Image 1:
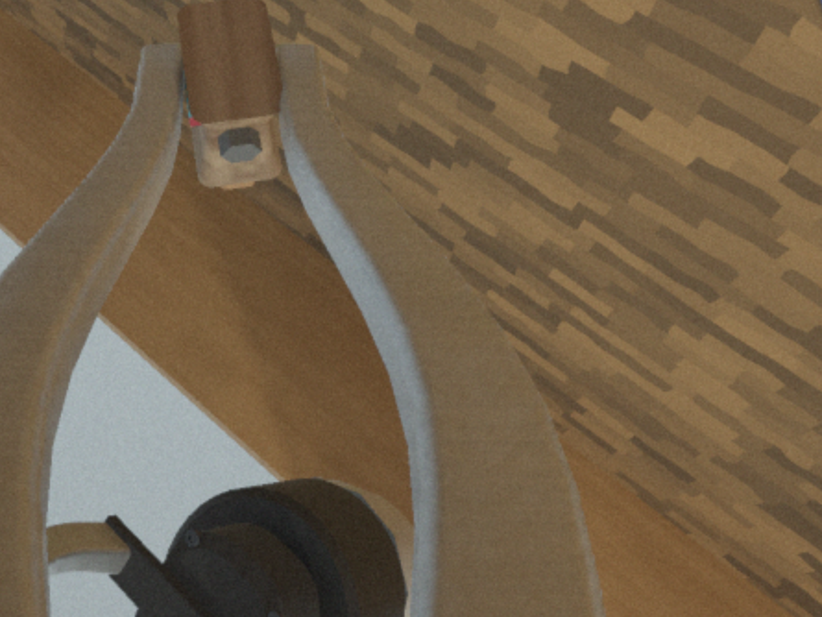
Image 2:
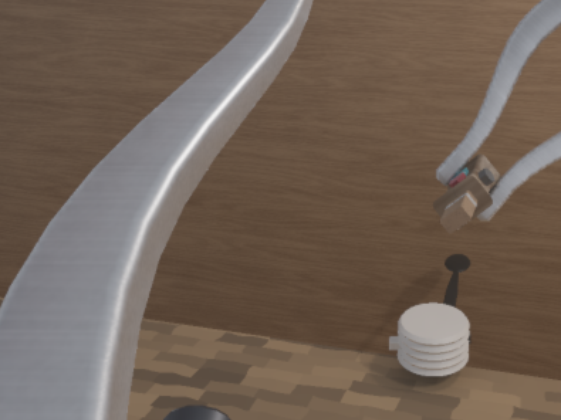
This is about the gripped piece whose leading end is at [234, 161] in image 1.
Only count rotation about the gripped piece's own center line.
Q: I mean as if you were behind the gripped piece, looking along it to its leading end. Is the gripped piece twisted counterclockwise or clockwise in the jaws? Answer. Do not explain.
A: Counterclockwise
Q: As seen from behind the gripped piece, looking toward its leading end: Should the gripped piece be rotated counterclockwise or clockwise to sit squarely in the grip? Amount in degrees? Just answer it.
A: Clockwise, 8 deg
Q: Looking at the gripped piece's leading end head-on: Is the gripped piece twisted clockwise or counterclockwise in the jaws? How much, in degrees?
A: Clockwise, 8 deg
